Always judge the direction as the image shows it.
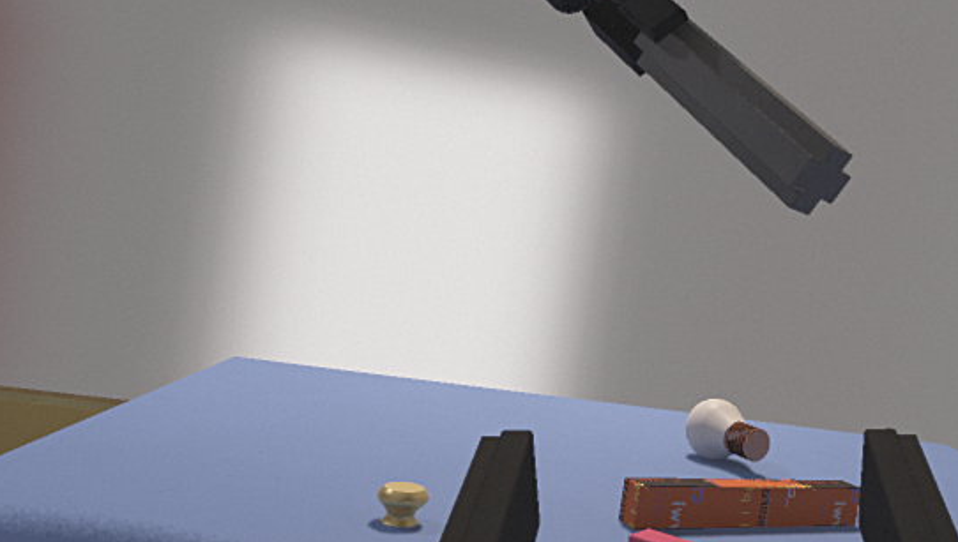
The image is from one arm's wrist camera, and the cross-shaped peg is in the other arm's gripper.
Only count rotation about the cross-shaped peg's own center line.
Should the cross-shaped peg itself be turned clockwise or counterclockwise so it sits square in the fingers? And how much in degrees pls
clockwise, 27 degrees
